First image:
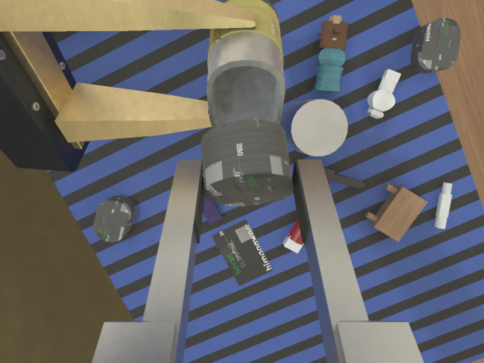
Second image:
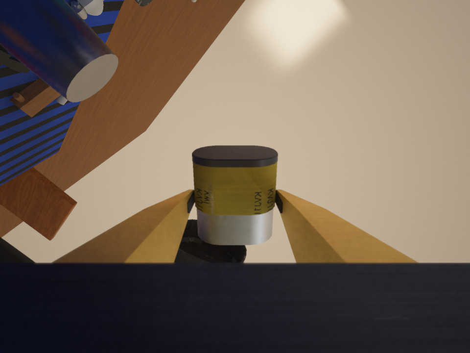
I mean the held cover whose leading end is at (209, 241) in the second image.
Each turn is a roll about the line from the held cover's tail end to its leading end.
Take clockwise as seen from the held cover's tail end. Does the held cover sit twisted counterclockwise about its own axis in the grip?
Yes
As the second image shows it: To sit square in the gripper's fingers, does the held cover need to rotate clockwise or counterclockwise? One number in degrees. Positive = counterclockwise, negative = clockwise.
11
